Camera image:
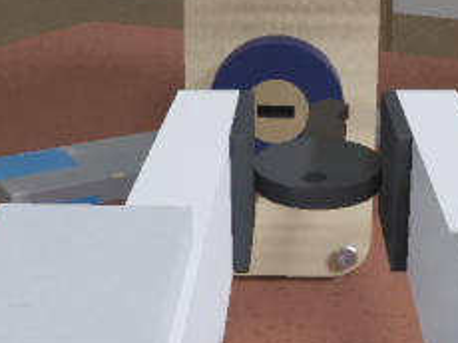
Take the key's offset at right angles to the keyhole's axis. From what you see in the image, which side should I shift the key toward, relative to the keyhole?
The left
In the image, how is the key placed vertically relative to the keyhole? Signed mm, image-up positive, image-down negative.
+5.9 mm
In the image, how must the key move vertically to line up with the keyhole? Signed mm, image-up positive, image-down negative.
-5.9 mm
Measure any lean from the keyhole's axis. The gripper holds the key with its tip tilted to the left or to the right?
The tip is tilted to the right.
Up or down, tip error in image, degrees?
Up 4°
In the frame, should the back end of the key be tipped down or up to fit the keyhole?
up
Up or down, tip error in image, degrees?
Up 4°
